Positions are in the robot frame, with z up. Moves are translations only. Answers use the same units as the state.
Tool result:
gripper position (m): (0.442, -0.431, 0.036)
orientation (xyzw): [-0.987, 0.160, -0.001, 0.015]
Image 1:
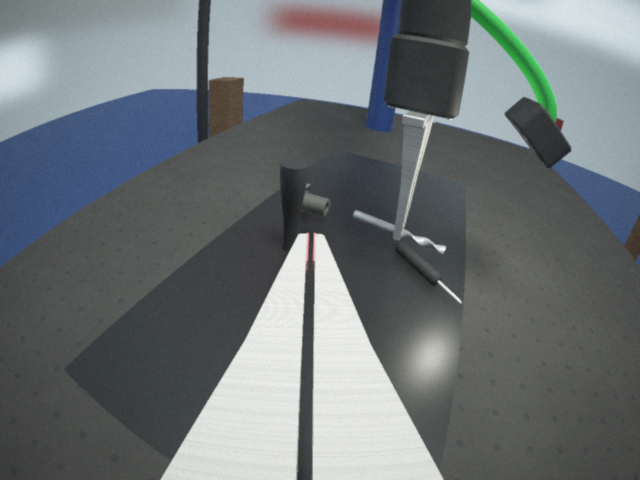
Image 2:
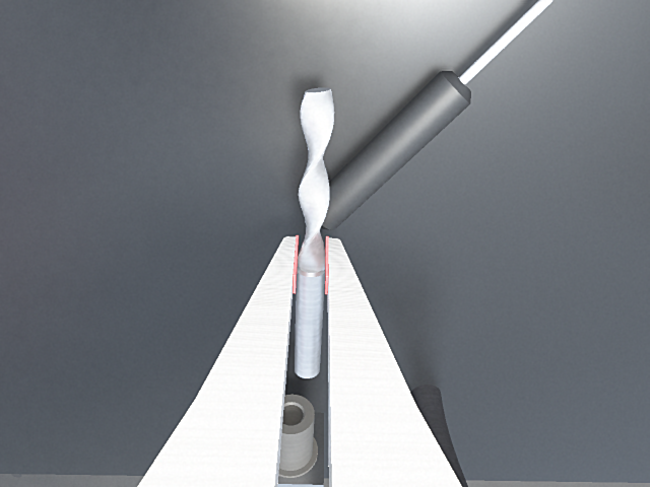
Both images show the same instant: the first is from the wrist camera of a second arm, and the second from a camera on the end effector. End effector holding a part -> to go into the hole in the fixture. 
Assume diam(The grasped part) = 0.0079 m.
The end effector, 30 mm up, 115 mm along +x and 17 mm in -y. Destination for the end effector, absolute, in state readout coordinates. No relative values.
(0.557, -0.448, 0.066)

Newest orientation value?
[-0.987, 0.160, -0.001, 0.015]
